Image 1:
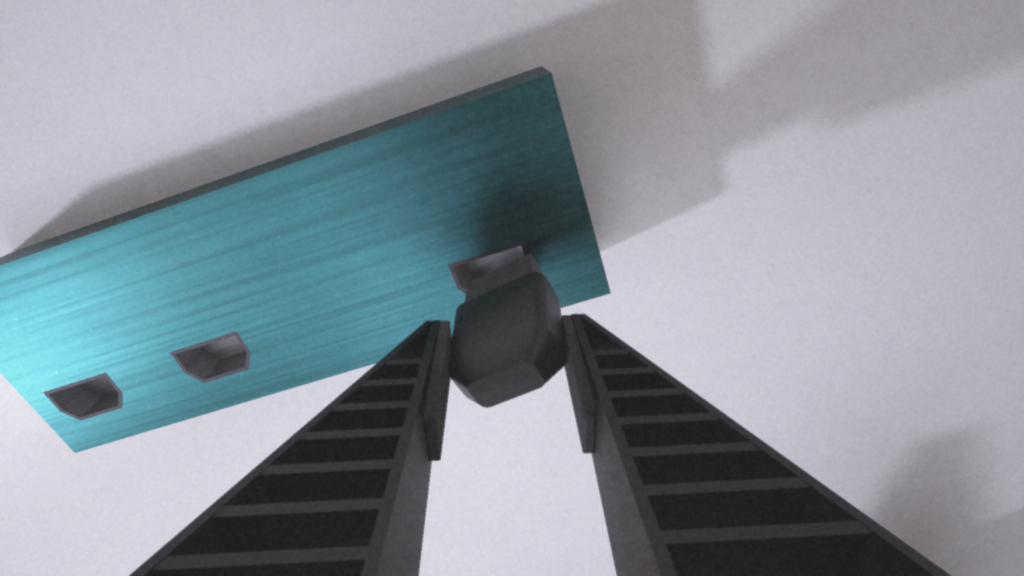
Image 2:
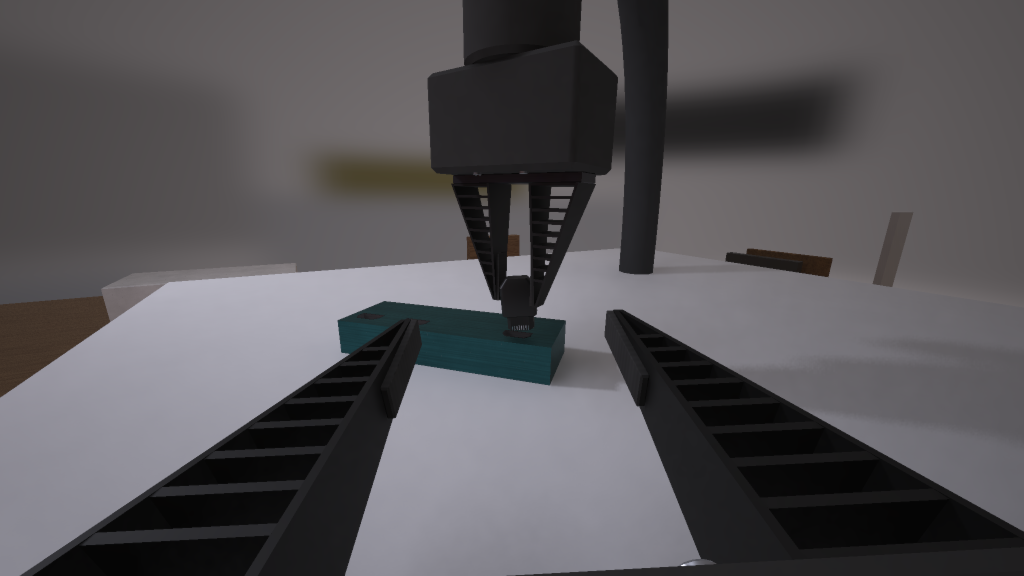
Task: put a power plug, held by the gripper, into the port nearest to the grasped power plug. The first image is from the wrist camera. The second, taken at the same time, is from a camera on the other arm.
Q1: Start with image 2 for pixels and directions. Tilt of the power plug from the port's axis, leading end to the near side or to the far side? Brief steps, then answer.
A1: If it were straight, the power plug would be seen about 70° from end-on
It's seen about 65° from end-on
Its tail end leans 70 - 65 = 5° to the near side, so its leading end points to the far side
So: far side
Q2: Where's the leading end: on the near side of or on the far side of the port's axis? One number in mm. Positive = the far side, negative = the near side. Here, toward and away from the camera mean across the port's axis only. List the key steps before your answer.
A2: Image 2: leading end at (521, 327), port at (516, 334)
Image 1: leading end at (507, 282), port at (493, 272)
Let g be the gap along the axis, d the offset away from image 2's camera, and s the offset to the right in image 2
s ≈ 3.3 mm
In image 2 it looks 4.9 mm out along the axis: 0.93 g + 0.36 d = 4.9
In image 1 it looks 2.4 mm out along the axis: 0.41 g - 0.75 d - 0.52 s = 2.4
Solving: g = 6.1 mm, d = -2.2 mm
So: -2.2
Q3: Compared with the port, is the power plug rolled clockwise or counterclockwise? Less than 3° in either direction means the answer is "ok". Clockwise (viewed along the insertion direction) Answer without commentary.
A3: counterclockwise
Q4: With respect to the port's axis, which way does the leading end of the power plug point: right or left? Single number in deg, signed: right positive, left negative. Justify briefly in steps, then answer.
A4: Leading end at (521, 327)
30 mm back along its center line: (517, 289)
If it were straight, that would be at (522, 287)
The difference has a component of 4.3 px left
At about 1.41 px/mm, that's 4.3 / 1.41 = 3.0 mm
Its tail end leans asin(3.0 / 30) = 6° that way, so its leading end points right
So: 6
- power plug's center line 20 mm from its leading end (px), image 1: (507, 328)
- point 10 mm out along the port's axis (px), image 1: (493, 288)
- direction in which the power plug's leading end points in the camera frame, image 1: [0.00, -0.55, 0.83]
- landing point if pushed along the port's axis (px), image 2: (521, 335)
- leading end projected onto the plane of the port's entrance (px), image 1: (507, 272)
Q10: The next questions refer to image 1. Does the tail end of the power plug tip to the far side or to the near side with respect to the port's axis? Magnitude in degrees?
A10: 7° to the far side
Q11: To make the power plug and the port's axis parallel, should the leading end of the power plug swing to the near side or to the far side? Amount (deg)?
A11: 7° to the far side
